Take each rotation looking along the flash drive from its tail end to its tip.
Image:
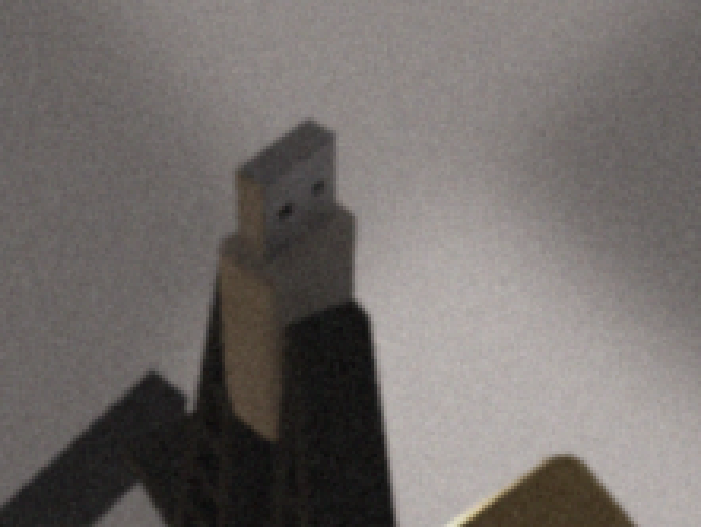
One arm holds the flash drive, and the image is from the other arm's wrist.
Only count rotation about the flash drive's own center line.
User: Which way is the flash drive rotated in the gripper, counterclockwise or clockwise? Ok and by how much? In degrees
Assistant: 18.2° clockwise
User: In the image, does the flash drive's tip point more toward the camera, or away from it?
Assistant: Toward
